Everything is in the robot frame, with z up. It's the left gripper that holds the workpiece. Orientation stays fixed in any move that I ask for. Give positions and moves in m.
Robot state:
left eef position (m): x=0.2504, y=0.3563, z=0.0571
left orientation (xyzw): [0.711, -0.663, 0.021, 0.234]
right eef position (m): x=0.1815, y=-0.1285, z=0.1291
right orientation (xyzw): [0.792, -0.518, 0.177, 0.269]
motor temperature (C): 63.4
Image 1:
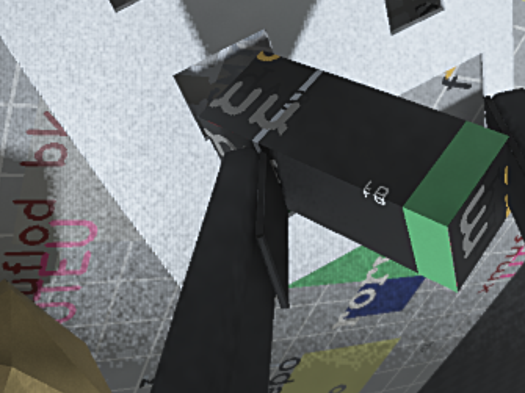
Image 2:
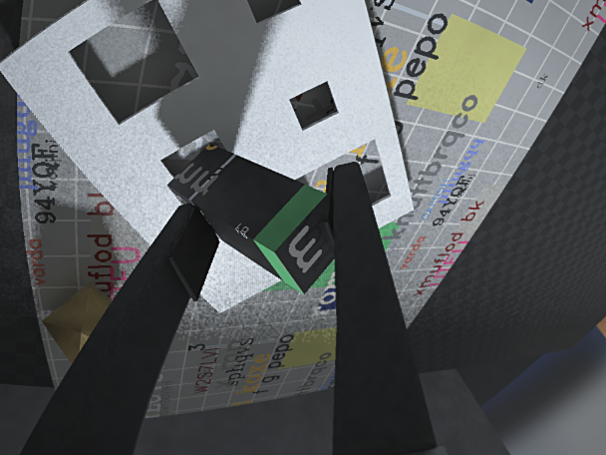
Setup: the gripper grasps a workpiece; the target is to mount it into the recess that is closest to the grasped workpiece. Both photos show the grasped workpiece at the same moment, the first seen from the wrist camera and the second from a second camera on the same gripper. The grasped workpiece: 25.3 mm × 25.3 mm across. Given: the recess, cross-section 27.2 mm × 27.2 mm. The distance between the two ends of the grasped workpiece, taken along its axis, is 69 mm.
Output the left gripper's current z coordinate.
0.0571 m

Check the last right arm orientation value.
[0.792, -0.518, 0.177, 0.269]

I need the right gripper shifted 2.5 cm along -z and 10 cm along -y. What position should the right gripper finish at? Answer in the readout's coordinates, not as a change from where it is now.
x=0.1815, y=-0.2285, z=0.1041

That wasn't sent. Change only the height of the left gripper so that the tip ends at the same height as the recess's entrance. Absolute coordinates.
x=0.2504, y=0.3563, z=0.0448
